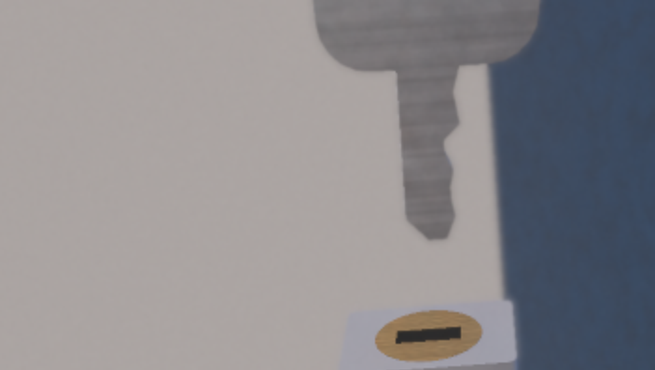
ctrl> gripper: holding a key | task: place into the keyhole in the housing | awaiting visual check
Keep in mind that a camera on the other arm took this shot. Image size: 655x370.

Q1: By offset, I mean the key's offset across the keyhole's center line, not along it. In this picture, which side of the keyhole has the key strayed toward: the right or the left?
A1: It has strayed toward the right.

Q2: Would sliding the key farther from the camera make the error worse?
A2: Yes

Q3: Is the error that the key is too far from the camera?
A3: Yes

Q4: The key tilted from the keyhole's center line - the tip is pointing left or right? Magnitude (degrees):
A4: 3° left

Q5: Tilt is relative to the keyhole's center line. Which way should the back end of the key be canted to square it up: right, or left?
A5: It should be canted left.

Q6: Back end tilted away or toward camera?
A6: toward

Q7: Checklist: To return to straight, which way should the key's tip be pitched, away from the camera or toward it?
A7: The tip should be pitched 5° toward the camera.
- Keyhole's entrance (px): (428, 335)
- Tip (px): (437, 234)
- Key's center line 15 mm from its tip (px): (431, 115)
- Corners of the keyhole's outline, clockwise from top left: (396, 331), (461, 326), (461, 339), (395, 344)
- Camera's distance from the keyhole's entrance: 14.5 cm
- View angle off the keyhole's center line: 62°
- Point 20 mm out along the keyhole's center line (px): (410, 182)
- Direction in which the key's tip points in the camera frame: [0.02, 0.78, 0.63]
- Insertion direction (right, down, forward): [0.08, 0.83, 0.55]
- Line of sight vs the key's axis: 62°
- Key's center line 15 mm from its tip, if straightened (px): (424, 112)
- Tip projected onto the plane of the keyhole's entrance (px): (446, 324)
